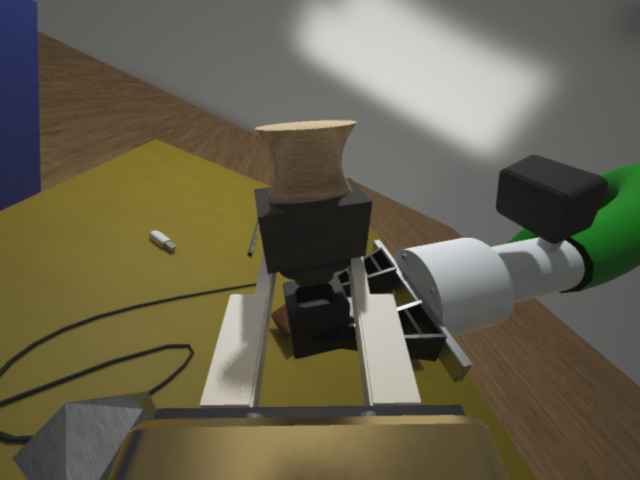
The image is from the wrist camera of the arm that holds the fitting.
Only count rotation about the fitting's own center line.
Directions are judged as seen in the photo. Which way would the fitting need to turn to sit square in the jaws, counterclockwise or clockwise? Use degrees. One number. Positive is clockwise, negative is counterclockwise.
14
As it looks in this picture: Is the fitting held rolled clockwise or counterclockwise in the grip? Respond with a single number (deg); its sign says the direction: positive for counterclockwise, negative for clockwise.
14
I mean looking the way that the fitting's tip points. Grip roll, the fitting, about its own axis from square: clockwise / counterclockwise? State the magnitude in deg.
14 deg counterclockwise
